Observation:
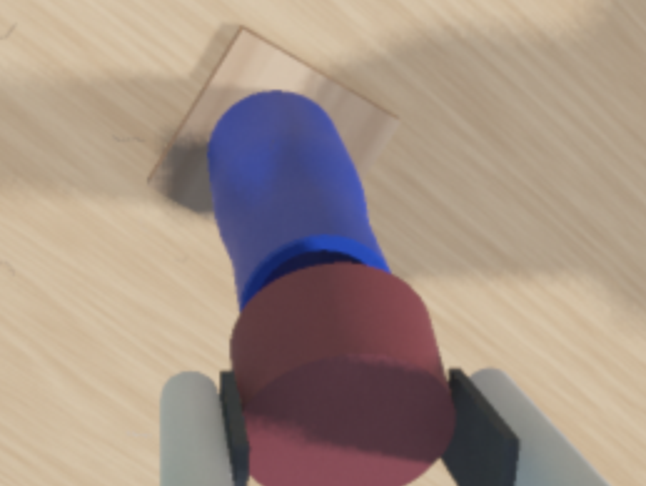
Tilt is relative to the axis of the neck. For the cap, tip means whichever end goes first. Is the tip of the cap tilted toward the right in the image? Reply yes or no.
yes
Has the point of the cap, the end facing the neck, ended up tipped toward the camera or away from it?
Toward the camera
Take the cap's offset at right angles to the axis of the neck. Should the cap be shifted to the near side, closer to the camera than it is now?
No
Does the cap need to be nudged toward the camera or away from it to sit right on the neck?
Away from it
